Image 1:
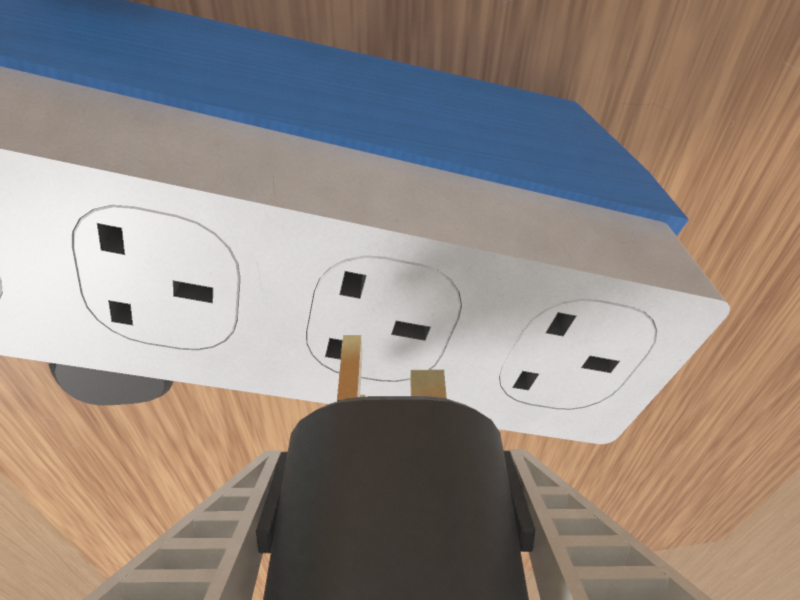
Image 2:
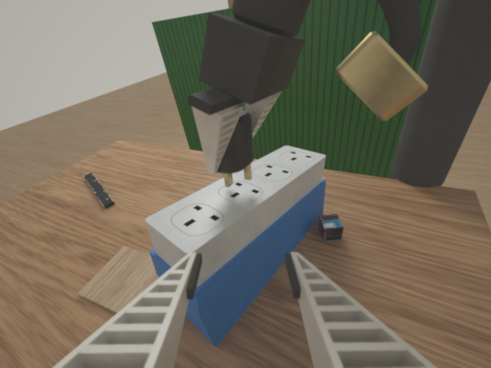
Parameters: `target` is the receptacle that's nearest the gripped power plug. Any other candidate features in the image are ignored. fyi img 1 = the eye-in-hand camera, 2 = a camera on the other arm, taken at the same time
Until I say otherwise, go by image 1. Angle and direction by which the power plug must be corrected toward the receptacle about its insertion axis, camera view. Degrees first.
14° clockwise
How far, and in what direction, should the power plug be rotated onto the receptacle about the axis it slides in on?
14 degrees clockwise
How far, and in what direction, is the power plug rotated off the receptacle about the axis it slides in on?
14 degrees counterclockwise
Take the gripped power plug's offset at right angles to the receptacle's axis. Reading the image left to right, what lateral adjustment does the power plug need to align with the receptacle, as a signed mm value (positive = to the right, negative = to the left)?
-3.5 mm
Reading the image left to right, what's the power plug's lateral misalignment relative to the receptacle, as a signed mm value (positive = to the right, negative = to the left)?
+3.5 mm
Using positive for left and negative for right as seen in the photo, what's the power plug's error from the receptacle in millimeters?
-3.5 mm
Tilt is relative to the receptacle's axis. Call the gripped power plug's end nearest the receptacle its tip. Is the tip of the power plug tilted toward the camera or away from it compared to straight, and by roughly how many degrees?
Toward the camera, 3°
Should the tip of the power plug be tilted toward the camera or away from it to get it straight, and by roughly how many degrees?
Away from the camera, 3°
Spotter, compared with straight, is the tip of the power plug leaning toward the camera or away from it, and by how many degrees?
Toward the camera, 3°
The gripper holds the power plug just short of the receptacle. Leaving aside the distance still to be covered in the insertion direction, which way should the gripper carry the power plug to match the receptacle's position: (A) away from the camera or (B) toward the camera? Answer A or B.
B
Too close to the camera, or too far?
Too far.
